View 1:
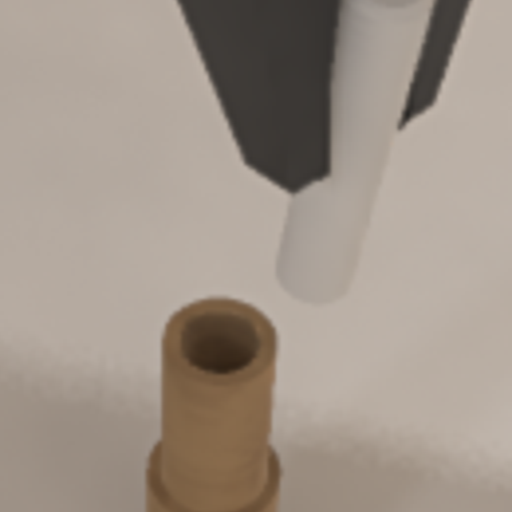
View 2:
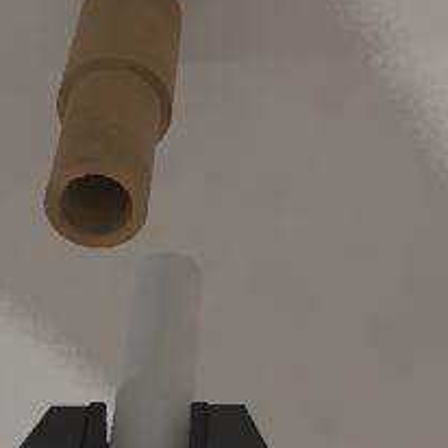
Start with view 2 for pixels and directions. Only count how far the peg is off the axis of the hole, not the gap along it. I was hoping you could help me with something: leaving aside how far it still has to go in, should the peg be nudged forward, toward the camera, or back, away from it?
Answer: forward
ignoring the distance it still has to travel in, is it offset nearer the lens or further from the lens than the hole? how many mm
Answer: further from the lens, 4 mm
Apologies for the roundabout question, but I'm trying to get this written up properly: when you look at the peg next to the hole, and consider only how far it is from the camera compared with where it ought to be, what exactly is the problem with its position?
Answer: It's too far from the camera
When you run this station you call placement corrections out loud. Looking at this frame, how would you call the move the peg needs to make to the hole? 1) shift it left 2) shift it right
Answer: 1
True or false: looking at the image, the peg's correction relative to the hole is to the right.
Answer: False
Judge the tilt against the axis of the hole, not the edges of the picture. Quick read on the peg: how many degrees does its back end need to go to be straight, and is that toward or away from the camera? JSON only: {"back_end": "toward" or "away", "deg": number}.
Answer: {"back_end": "toward", "deg": 9}
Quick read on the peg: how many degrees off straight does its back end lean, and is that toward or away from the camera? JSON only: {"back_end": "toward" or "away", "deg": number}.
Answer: {"back_end": "away", "deg": 9}
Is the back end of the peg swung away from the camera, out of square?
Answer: Yes
